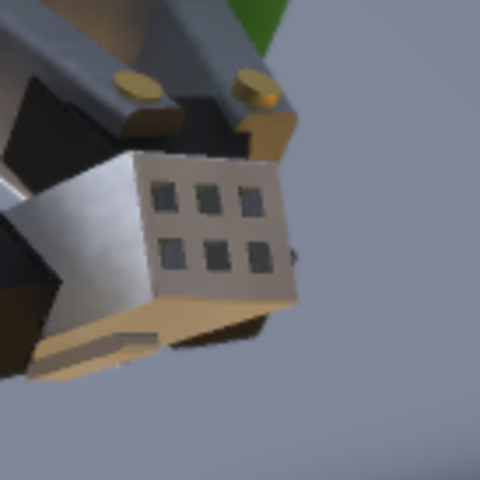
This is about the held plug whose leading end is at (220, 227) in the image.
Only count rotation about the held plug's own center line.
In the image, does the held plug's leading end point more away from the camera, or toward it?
Toward

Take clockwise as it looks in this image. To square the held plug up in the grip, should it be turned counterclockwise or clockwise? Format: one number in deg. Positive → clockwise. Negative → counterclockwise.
-7

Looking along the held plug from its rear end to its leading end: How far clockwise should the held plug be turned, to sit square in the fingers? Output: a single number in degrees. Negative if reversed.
7

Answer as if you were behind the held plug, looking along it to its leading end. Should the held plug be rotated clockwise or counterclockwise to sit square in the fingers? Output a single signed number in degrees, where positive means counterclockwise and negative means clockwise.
-7
